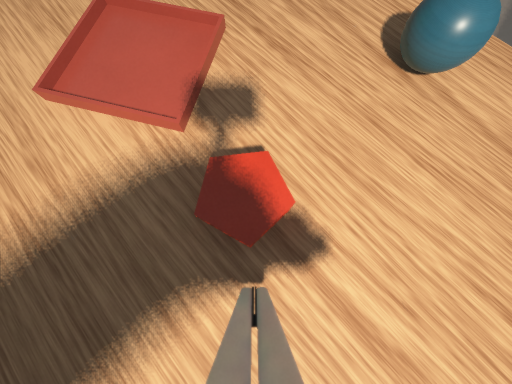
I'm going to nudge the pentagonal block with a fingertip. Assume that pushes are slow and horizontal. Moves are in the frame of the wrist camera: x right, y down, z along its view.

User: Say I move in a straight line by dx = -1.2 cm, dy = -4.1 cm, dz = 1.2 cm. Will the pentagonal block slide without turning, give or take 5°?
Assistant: Yes
